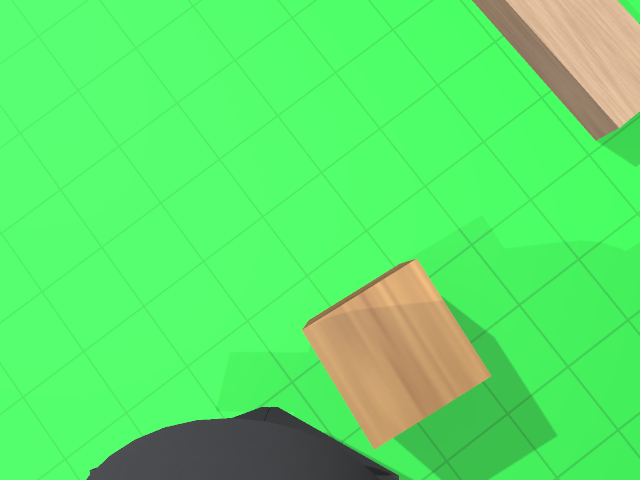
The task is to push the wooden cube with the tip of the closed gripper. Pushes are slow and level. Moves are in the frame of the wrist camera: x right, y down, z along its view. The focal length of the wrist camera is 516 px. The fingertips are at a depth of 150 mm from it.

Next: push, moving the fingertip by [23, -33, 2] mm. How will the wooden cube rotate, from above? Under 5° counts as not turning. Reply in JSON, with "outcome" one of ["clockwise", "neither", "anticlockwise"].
{"outcome": "clockwise"}

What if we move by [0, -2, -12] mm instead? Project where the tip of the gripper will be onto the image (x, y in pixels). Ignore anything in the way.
[266, 429]

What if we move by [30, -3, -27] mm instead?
[385, 446]
